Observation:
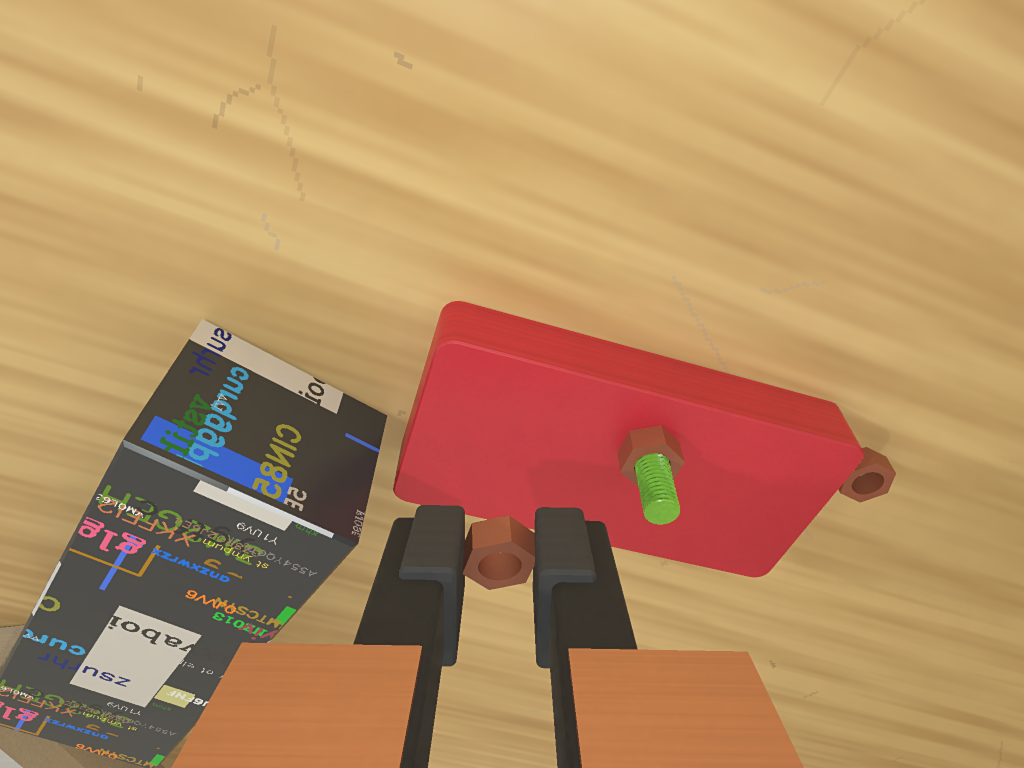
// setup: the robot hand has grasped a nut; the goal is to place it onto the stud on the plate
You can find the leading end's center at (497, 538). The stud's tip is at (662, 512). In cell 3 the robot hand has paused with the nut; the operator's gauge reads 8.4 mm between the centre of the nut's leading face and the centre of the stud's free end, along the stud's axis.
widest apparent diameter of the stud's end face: 36 px
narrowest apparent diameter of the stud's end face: 24 px
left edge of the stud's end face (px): (644, 514)
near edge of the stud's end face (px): (662, 500)
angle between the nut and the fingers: 21°
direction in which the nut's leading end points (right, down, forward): [-0.07, -0.60, 0.80]
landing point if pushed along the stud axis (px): (499, 497)

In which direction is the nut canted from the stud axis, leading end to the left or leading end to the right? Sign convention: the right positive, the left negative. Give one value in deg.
-4

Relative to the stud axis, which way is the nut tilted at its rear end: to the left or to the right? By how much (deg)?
right, 4°

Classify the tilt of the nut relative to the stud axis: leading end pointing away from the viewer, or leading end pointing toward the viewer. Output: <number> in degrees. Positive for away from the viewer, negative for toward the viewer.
-1

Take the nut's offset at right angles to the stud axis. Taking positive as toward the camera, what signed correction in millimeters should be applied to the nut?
-6.5 mm
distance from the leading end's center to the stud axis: 26.4 mm
